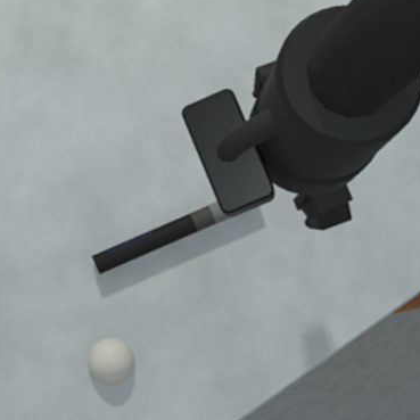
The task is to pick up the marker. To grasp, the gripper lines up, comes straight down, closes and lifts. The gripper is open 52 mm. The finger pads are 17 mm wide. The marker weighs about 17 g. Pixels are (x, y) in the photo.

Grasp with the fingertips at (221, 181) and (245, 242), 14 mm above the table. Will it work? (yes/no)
no
